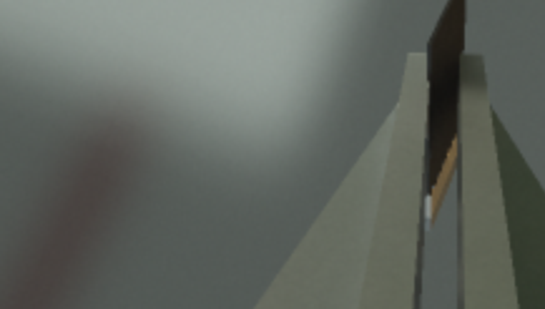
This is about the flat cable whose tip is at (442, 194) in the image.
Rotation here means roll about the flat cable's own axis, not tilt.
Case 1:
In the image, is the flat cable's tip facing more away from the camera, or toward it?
away

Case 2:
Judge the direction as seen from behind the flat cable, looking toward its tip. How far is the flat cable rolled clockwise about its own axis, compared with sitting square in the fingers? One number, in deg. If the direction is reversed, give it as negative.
19.4

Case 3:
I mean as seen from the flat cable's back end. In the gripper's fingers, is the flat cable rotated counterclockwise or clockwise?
clockwise

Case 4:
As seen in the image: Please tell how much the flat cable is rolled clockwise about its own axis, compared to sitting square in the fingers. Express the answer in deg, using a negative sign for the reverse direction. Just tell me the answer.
19.4

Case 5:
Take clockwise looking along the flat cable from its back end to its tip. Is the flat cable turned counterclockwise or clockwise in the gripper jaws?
clockwise
